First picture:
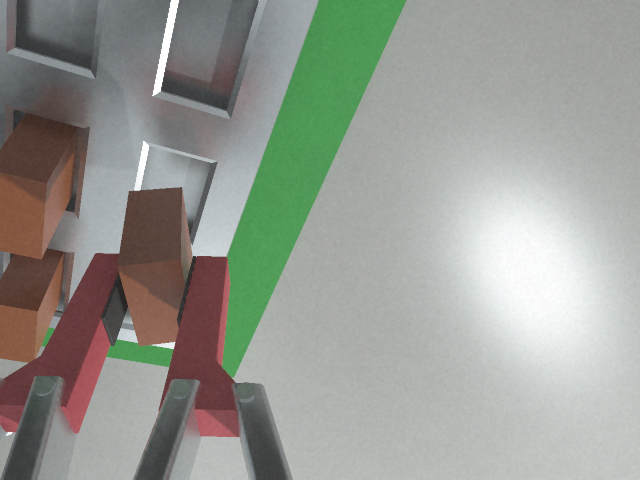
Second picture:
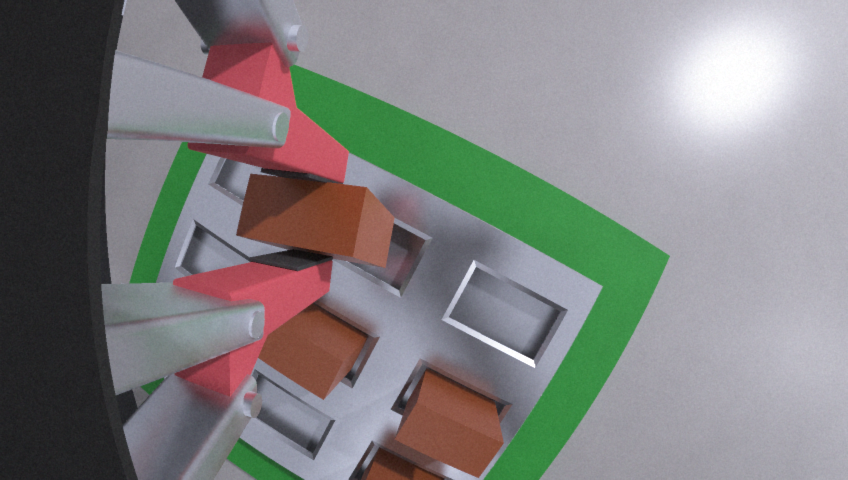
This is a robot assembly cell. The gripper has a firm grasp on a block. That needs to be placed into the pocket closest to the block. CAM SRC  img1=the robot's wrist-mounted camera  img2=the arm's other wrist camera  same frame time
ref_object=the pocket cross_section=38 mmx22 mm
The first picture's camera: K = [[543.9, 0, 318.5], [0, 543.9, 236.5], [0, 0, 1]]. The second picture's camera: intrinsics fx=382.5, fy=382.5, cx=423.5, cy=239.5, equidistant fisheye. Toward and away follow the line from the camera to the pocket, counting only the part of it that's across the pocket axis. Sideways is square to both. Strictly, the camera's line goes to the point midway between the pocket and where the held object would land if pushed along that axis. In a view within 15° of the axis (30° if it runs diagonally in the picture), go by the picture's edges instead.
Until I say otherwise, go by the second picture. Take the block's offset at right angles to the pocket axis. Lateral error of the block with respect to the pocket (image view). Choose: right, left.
Left

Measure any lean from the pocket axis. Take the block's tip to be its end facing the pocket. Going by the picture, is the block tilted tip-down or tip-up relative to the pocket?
tip-down

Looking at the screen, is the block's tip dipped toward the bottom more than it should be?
Yes

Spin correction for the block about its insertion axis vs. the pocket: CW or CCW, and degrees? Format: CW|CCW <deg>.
CW 18.8

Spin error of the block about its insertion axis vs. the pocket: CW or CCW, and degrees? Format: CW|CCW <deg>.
CCW 18.8

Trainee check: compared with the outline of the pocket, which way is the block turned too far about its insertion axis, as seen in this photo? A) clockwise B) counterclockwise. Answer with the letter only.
B

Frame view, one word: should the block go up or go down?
down

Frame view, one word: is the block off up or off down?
up

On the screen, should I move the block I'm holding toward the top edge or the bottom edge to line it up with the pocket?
bottom
